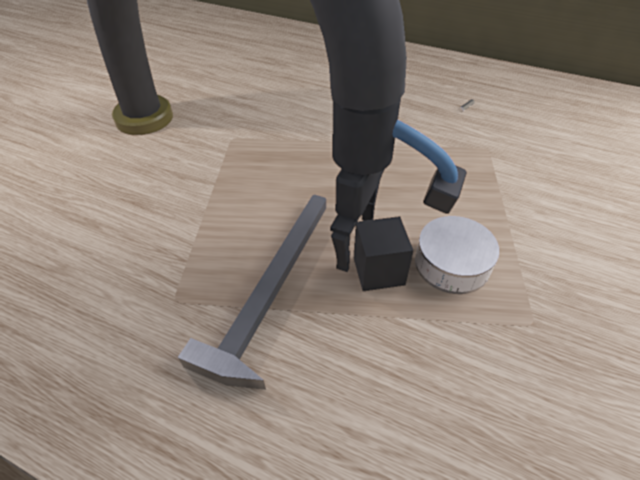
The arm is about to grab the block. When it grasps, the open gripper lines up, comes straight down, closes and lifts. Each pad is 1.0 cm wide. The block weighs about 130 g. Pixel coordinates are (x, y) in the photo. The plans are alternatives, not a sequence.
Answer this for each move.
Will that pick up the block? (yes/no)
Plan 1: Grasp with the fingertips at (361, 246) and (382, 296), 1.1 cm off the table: yes
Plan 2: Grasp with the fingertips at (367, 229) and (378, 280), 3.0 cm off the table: yes
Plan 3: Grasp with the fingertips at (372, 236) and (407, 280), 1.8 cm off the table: yes
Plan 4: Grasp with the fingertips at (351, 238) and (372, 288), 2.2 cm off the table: yes
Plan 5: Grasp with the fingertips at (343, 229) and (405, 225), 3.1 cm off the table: no
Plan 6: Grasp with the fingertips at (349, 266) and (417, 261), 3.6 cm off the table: yes
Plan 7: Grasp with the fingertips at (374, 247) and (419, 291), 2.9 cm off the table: no
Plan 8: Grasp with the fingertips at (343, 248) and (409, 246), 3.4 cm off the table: yes
